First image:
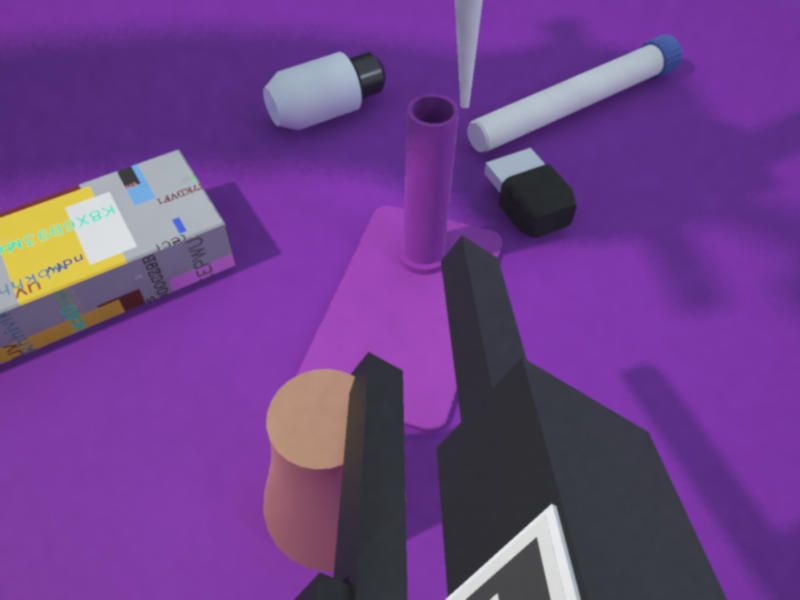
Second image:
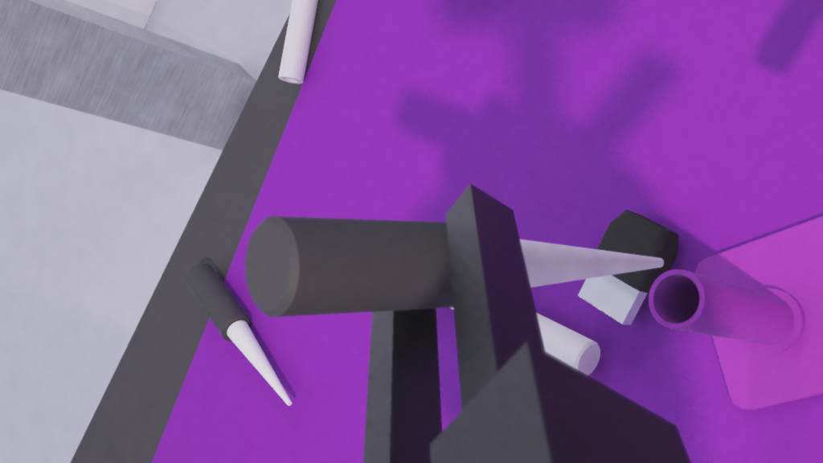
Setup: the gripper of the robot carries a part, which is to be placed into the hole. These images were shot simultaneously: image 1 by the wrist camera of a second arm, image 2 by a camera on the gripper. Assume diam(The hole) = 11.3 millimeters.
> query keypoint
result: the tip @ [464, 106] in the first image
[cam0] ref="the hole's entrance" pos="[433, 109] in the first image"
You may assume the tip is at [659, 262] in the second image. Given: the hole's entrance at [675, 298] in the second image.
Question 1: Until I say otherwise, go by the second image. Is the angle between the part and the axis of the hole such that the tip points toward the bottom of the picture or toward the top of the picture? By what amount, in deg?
Up, 9°
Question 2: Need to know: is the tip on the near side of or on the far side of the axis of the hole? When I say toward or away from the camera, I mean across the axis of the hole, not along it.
Far side
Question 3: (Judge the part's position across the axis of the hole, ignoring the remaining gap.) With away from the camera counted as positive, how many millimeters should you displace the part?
-4.4 mm
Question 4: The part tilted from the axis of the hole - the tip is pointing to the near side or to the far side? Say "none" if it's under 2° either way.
Near side
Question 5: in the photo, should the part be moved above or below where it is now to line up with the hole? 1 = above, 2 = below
2
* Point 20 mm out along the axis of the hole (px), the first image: [437, 42]
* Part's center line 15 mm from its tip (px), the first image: [466, 49]
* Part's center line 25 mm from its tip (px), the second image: [591, 263]
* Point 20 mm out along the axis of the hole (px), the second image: [632, 289]
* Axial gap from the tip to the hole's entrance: 3.4 mm
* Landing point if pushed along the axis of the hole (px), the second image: [666, 264]
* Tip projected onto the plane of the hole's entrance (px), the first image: [463, 116]
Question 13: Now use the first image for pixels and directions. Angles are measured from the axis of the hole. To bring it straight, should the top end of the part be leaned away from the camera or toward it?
Lean it 10 degrees toward the camera.
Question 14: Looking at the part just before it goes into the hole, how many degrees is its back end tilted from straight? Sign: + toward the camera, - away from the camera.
-10°
